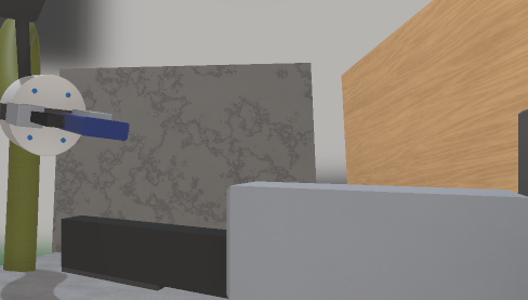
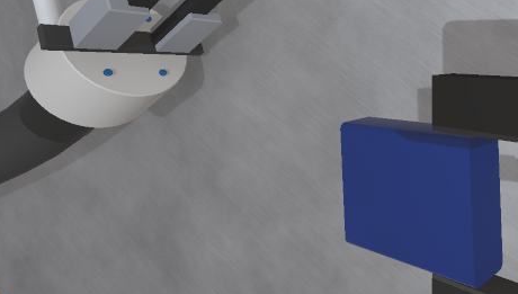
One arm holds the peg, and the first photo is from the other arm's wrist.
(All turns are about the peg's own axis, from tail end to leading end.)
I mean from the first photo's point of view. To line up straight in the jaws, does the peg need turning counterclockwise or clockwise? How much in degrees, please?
Counterclockwise, 2°

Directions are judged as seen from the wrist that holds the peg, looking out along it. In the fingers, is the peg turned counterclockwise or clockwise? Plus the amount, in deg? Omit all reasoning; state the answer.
Counterclockwise, 2°

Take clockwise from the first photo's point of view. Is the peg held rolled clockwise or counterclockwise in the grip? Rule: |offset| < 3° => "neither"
neither
